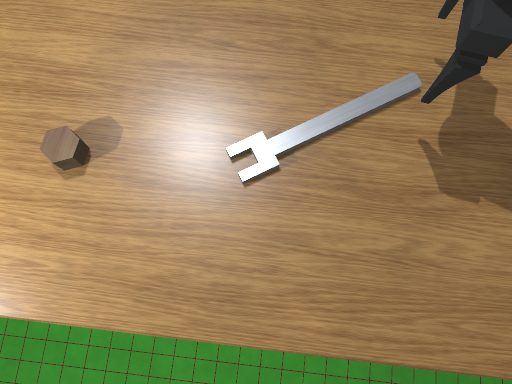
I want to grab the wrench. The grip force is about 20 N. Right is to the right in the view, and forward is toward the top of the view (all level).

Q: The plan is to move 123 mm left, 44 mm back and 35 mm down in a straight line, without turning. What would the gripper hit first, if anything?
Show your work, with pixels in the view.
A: Path of the gripper's tip: (433, 58) to (298, 117)
Height above the table: 52 mm to 17 mm
Nothing is in the way.
Answer: Nothing
